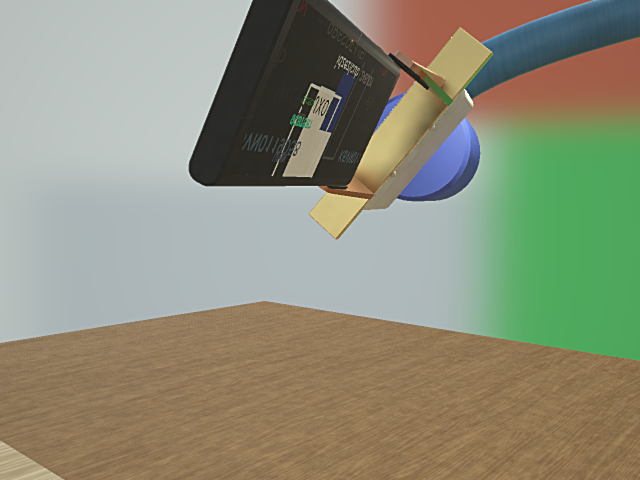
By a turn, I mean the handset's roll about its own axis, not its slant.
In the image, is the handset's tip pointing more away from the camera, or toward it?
Toward
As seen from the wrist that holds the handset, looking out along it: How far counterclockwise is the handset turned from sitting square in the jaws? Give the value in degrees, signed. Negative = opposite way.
-14.9
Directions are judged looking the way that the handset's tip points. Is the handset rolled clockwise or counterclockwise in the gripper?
Clockwise
